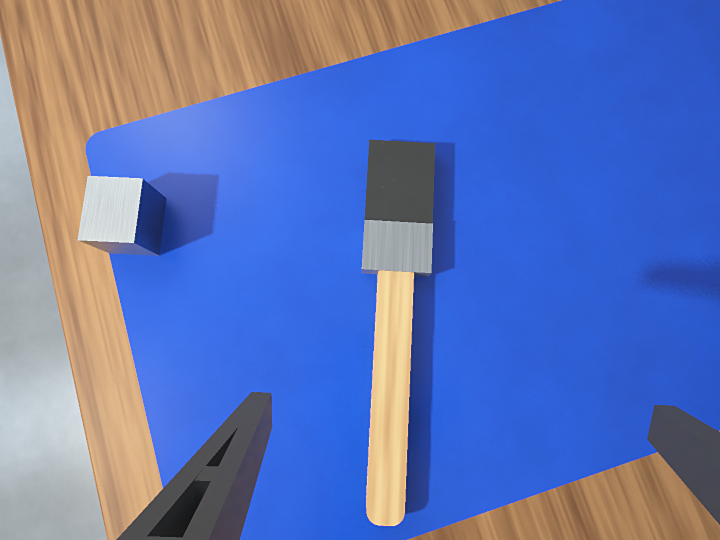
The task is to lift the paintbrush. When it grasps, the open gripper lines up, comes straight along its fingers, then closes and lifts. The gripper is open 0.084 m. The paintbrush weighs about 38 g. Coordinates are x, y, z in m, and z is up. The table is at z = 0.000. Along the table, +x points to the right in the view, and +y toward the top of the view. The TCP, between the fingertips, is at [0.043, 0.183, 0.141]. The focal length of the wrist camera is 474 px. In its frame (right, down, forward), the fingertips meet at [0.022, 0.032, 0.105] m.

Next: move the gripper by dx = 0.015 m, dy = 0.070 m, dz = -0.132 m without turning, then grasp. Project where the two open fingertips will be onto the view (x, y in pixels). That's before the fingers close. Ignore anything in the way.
[349, 242] and [510, 247]

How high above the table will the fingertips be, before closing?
0.008 m

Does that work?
Yes

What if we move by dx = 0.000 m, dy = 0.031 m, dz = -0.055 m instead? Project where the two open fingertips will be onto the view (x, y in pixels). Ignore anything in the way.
[302, 299] and [543, 306]

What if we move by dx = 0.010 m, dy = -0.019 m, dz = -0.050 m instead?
[327, 453] and [591, 461]

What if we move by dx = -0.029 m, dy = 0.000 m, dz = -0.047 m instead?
[207, 393] and [470, 401]

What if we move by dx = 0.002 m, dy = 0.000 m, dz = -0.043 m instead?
[301, 394] and [571, 403]
